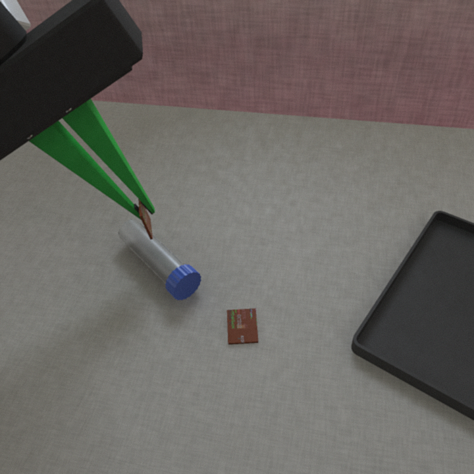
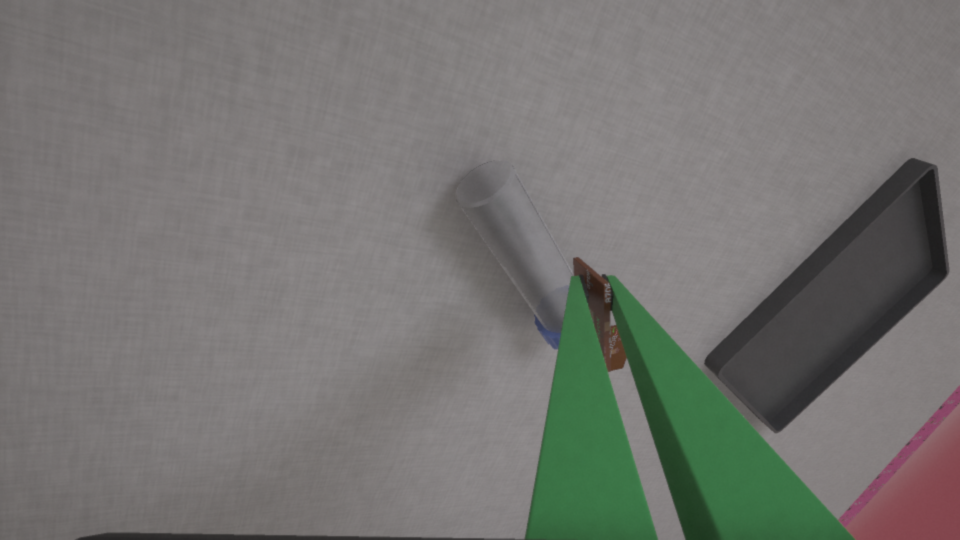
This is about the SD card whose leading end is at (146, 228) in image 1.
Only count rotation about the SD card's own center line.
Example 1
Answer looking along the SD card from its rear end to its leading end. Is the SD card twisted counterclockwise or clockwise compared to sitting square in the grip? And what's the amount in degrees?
Counterclockwise, 16°
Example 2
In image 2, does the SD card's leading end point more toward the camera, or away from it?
Away
